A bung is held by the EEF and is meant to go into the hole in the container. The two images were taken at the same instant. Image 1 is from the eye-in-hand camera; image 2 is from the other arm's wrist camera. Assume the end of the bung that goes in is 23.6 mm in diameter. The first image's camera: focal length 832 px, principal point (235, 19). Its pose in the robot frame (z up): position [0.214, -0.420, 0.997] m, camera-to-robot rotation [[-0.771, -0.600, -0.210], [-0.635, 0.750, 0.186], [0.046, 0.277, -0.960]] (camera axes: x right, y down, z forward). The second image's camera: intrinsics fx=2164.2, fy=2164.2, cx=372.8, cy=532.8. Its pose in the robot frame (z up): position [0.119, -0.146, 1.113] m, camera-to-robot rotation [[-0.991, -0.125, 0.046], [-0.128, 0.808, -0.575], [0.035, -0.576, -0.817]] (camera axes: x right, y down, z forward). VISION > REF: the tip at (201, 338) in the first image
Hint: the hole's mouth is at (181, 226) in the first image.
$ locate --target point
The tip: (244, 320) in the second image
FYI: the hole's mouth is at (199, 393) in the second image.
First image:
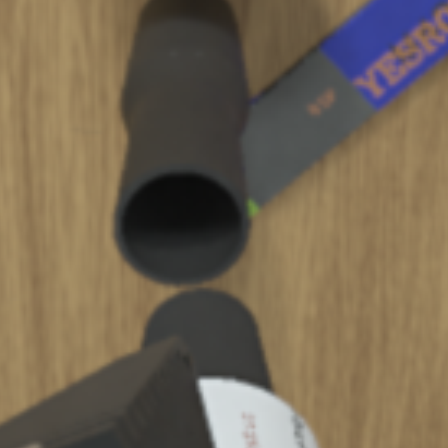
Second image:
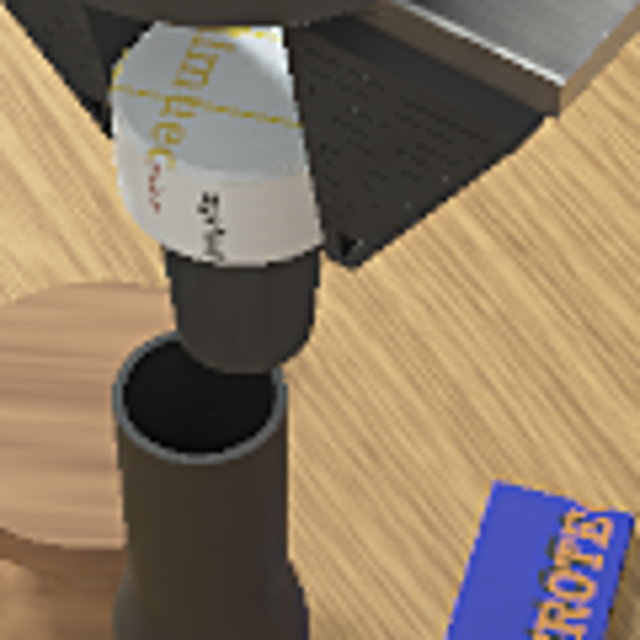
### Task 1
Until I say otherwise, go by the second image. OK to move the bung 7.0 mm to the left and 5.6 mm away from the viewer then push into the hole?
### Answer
Yes. It's already straight, so go ahead.
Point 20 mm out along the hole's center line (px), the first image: (180, 286)
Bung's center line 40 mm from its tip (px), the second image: (240, 118)
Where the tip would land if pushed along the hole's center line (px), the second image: (246, 420)
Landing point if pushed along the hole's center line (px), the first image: (200, 262)
